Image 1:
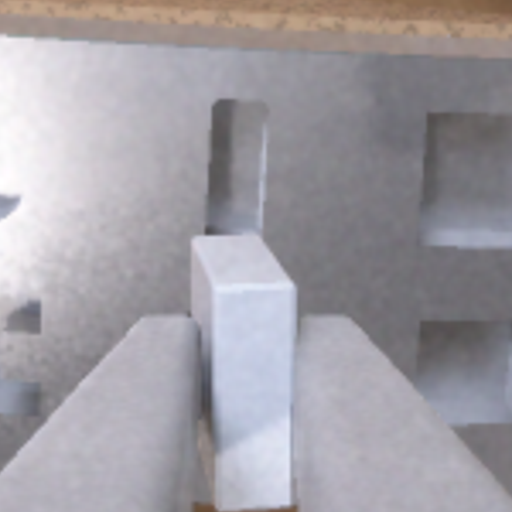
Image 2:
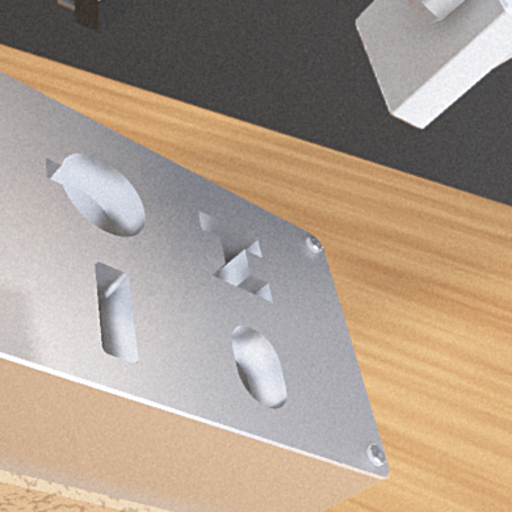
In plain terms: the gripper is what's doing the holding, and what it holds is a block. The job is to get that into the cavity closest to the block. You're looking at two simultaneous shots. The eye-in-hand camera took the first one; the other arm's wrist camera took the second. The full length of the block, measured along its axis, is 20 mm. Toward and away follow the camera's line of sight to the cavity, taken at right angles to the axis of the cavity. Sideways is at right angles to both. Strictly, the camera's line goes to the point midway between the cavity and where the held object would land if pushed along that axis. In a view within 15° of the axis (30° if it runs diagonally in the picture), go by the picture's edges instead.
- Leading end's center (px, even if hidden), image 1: [226, 334]
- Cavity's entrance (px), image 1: [236, 173]
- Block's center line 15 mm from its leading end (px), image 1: [246, 382]
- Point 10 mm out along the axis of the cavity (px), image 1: [239, 187]
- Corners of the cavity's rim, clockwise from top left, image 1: [212, 98], [269, 101], [260, 245], [204, 243]
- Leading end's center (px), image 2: [386, 74]
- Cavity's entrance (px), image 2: [116, 311]
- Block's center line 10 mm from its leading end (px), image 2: [437, 25]
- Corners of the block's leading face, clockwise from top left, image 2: [355, 23], [382, 38], [418, 127], [390, 114]
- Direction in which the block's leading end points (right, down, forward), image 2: [-0.52, 0.50, 0.69]
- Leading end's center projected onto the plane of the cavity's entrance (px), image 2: [128, 302]
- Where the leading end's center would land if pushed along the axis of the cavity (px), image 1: [213, 193]
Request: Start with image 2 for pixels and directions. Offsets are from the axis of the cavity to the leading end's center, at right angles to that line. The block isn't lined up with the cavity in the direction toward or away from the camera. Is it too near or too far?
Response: Too far
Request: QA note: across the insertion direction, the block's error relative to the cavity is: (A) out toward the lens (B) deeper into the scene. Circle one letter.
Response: B
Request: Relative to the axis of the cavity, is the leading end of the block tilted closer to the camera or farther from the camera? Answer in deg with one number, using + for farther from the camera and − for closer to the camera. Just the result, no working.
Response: 5.3
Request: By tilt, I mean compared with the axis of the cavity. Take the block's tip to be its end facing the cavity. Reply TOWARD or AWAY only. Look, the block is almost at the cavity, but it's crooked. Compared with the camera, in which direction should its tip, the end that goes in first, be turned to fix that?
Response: TOWARD
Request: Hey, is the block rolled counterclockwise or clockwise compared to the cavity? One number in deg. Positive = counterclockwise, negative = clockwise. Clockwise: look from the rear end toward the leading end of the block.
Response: 3.1
